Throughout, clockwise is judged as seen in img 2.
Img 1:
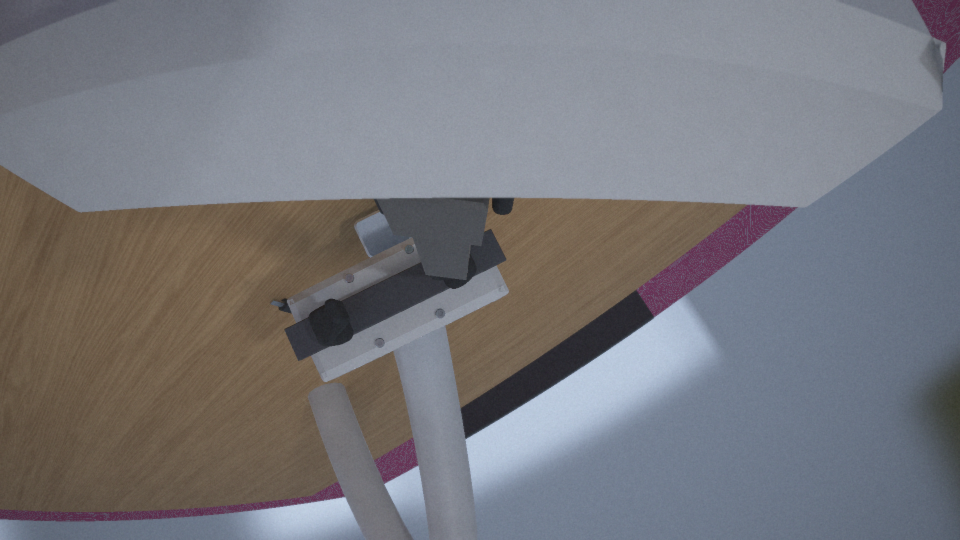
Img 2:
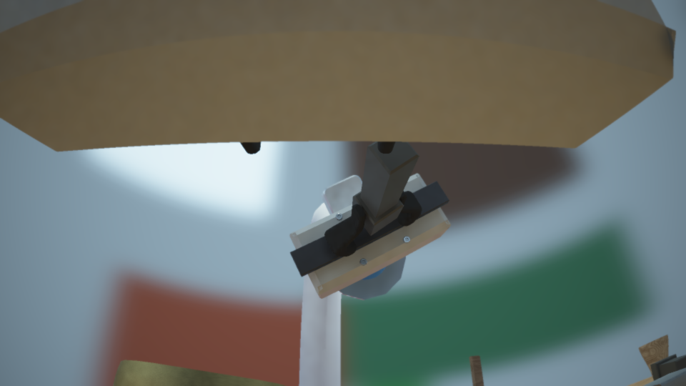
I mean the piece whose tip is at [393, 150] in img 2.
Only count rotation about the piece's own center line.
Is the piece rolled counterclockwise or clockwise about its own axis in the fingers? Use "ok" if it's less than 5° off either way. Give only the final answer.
Counterclockwise
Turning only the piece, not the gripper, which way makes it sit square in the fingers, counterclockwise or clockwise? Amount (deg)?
7.1° clockwise
